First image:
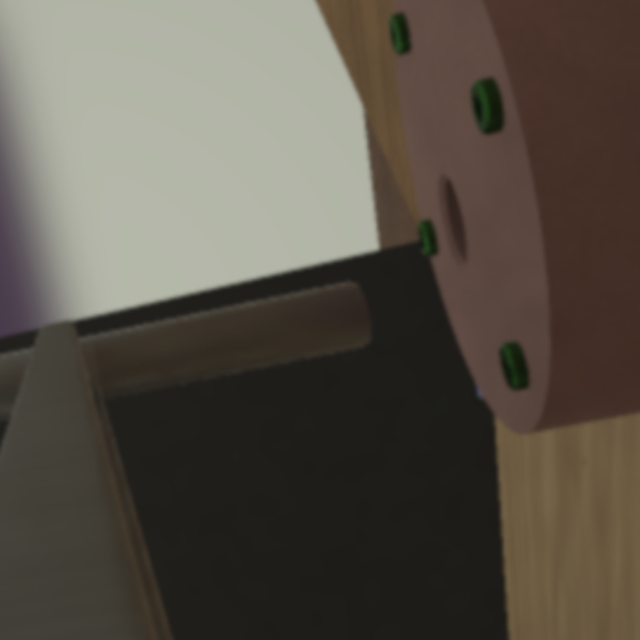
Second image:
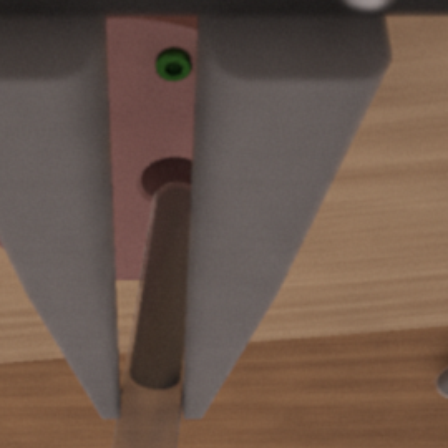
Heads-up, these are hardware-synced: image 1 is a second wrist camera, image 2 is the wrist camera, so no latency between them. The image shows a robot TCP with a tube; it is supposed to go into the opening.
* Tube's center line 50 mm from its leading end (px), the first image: (34, 380)
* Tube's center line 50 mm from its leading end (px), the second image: (147, 425)
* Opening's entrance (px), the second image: (174, 183)
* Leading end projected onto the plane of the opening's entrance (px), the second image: (178, 130)
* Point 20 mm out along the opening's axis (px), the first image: (323, 251)
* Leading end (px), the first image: (361, 313)
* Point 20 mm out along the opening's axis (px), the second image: (175, 261)
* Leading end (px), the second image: (179, 200)
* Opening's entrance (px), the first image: (452, 221)

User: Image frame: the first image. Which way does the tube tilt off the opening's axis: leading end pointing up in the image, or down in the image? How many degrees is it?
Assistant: Down, 1°

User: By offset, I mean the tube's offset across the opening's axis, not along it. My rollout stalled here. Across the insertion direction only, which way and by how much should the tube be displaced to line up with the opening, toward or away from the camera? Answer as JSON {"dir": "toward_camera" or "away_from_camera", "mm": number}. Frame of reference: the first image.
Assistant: {"dir": "away_from_camera", "mm": 10.4}
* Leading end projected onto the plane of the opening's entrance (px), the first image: (482, 286)

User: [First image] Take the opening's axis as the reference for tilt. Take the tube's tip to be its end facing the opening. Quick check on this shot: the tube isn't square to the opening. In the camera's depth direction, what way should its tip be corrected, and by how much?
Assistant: Toward the camera, 9°

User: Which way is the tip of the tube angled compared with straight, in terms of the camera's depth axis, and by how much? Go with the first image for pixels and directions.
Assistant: Away from the camera, 9°
